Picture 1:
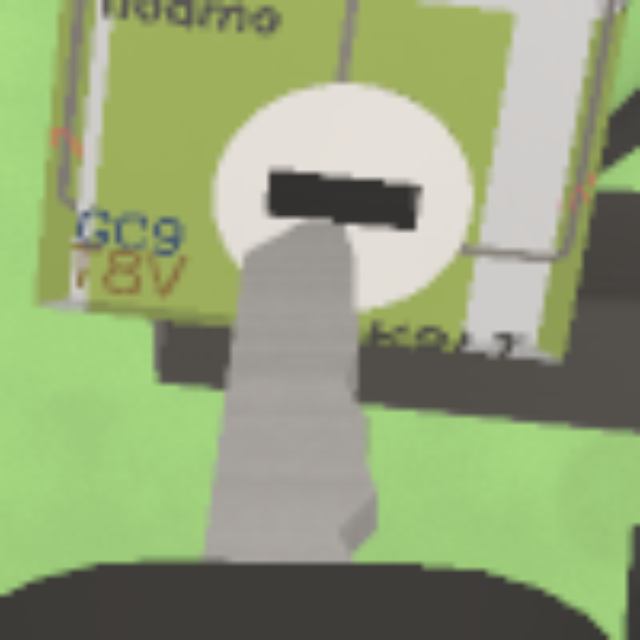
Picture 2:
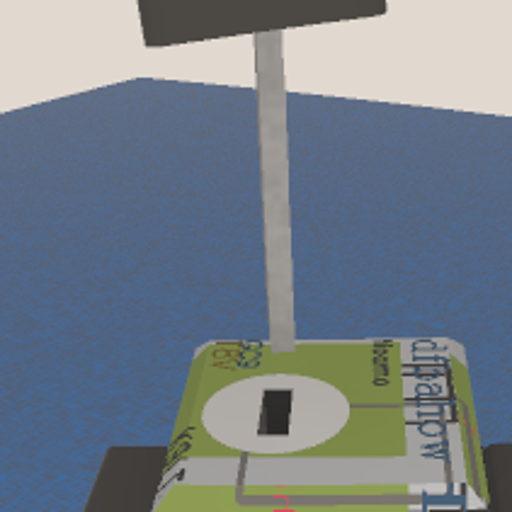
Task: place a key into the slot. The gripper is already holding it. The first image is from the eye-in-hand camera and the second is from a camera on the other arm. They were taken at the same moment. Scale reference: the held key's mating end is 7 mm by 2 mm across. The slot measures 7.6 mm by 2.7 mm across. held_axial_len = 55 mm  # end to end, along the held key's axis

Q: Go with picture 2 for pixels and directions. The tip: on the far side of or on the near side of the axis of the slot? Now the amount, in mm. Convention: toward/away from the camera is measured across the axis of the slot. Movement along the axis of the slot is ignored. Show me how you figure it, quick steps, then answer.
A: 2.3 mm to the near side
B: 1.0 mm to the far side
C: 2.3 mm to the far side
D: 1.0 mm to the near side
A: Picture 2: tip at (282, 346), slot at (275, 412)
Picture 1: tip at (321, 241), slot at (343, 199)
Let g be the gap along the axis, d the offset away from picture 2's camera, and s the offset to the right in picture 2
s ≈ 0.9 mm
In picture 2 it looks 5.6 mm out along the axis: 0.85 g + 0.53 d = 5.6
In picture 1 it looks -1.0 mm across the axis (right is positive): -1.0 d + 0.03 s = -1.0
Solving: g = 5.9 mm, d = 1.0 mm
Final answer: B
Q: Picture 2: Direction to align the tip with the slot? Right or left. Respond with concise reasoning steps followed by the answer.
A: Tip at (282, 346), slot at (275, 412)
Gap along the axis ≈ 5.9 mm
Pushed straight in, it lands at (285, 405)
Its miss has a component of 10.5 px right
Scale that way ≈ 11.35 px/mm
Offset = 10.5 / 11.35 = 0.9 mm
Final answer: Left
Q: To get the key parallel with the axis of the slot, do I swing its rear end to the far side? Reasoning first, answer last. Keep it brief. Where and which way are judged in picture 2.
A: If it were straight, the key would be seen about 61° from end-on
It's seen about 63° from end-on
Its rear end leans 63 - 61 = 2° to the far side, so its tip points to the near side
Final answer: No
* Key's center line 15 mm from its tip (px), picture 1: (306, 408)
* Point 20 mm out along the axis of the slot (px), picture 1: (342, 417)
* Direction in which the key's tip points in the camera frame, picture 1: [0.11, -0.41, 0.90]
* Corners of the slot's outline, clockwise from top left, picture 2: (263, 389), (293, 389), (288, 435), (256, 436)
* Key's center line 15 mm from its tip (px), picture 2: (274, 180)
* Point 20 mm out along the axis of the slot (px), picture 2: (262, 199)
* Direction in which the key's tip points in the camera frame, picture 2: [0.04, 0.93, 0.36]
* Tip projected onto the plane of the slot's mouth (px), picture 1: (322, 183)
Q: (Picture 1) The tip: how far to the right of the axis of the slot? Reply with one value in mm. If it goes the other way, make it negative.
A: -1.0
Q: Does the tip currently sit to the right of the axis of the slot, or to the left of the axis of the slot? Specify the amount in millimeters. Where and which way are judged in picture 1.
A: Left, 1.0 mm
